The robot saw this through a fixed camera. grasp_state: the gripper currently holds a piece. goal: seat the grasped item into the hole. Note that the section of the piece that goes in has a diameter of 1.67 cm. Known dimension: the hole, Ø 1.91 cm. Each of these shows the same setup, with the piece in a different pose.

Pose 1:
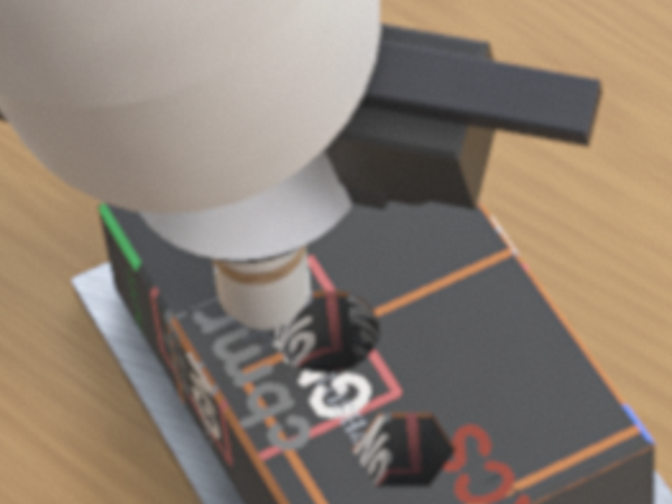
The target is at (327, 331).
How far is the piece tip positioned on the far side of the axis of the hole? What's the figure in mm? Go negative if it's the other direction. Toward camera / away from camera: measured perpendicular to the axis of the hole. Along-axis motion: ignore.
7

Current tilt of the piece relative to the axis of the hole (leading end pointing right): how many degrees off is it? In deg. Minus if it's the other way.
0.0

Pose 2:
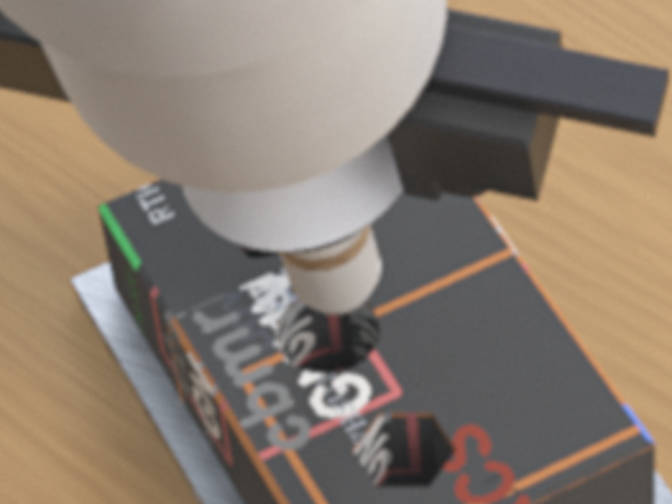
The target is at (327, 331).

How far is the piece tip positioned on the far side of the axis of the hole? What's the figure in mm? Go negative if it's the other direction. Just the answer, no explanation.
3

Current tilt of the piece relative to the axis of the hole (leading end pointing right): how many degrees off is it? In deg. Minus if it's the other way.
6.3

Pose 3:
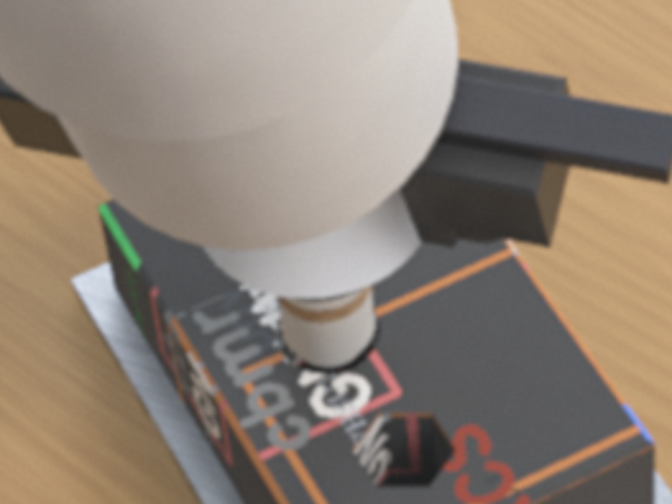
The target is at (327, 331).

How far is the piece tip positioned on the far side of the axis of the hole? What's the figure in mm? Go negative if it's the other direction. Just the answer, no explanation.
-3

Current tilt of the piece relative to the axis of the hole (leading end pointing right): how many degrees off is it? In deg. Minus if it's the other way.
0.0

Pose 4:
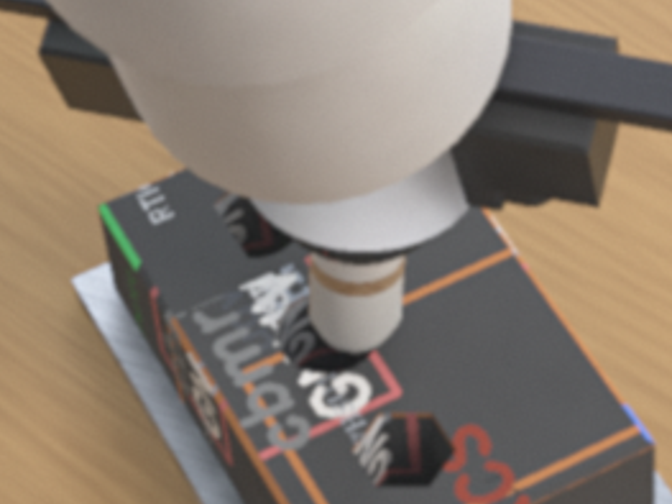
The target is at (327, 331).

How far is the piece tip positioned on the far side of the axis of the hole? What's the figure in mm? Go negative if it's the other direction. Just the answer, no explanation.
-1

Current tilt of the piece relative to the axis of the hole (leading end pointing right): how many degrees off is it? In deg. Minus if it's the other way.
-5.9

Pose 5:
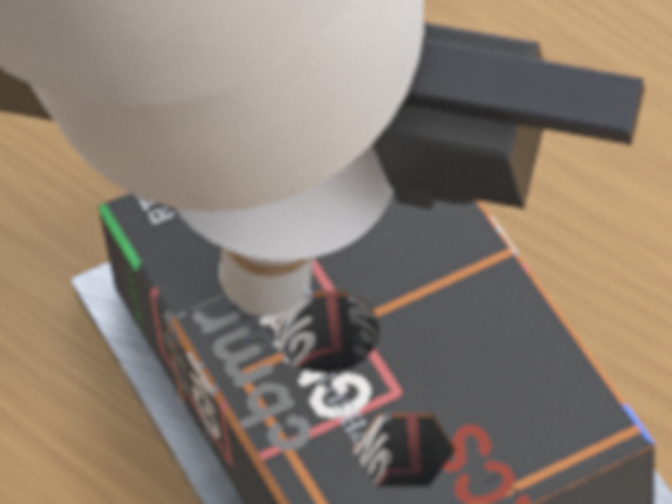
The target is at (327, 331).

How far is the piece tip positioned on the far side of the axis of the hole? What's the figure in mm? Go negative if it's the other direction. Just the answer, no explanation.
11

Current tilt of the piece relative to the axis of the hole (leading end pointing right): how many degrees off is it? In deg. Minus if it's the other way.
-8.1

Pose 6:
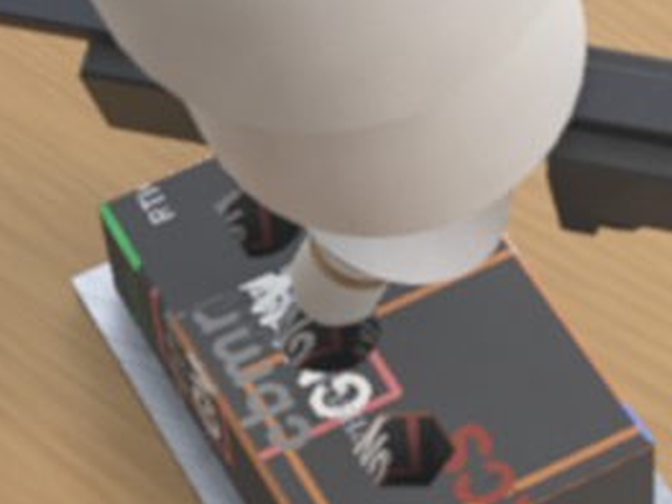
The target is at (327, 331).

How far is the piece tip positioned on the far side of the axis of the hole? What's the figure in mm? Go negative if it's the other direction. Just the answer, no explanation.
2

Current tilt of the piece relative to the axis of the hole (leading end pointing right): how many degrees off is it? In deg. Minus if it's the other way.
-20.7

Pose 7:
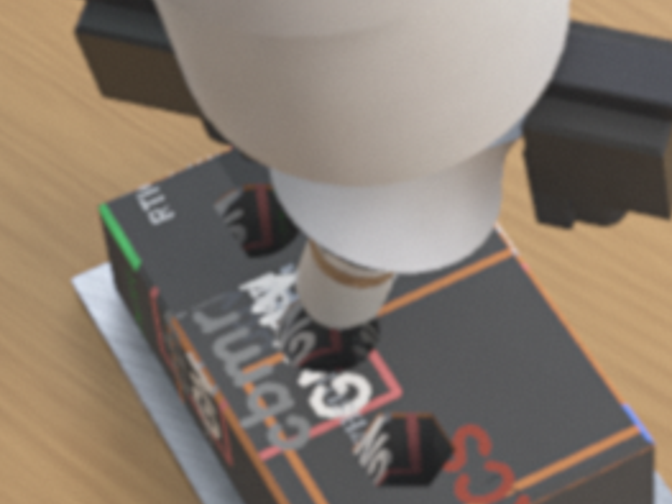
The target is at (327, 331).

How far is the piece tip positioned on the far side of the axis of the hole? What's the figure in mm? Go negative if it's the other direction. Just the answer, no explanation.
4

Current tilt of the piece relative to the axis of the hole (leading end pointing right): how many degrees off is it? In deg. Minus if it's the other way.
-16.6

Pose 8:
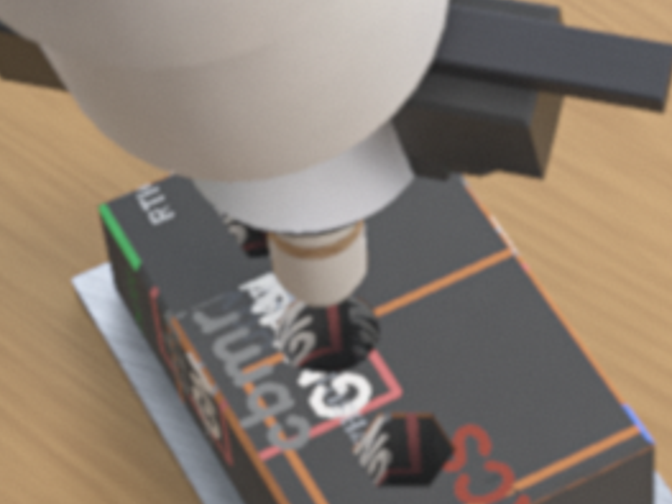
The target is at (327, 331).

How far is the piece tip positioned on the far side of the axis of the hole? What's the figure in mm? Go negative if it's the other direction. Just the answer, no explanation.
0

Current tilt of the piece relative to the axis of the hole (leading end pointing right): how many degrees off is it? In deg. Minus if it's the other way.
0.0
